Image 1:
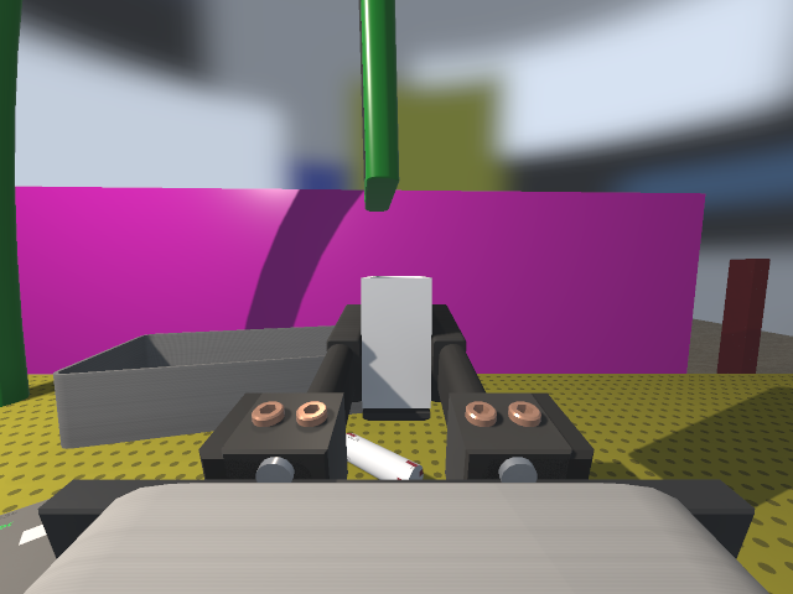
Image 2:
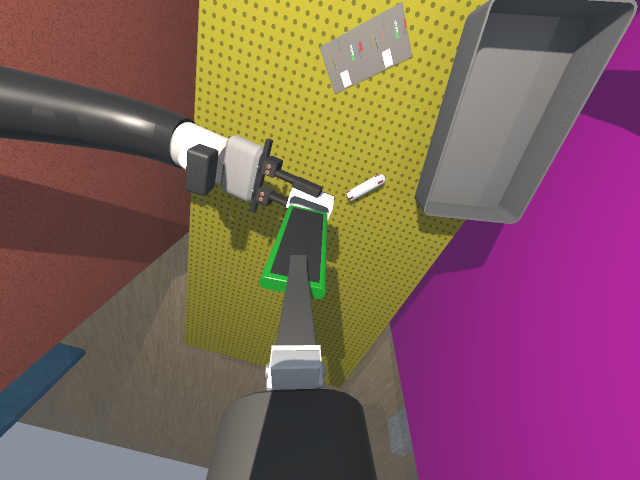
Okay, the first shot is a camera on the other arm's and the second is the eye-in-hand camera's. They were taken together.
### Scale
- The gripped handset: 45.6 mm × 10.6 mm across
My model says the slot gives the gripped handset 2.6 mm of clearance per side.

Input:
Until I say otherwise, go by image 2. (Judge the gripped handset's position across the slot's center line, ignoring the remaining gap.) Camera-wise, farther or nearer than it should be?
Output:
Nearer
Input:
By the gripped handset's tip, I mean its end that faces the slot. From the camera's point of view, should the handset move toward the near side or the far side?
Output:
Toward the far side.
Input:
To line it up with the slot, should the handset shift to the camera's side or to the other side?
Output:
the other side
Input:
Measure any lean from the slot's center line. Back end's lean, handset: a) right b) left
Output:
a
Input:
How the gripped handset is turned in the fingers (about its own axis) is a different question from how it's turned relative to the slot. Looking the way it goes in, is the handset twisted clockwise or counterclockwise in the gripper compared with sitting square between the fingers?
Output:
It's twisted clockwise in the gripper.
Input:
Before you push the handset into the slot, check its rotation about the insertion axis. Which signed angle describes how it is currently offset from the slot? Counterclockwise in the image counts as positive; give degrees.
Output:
+7°
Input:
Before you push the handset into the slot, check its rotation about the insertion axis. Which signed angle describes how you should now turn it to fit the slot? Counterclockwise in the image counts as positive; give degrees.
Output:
-7°
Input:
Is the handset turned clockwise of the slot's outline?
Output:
No.
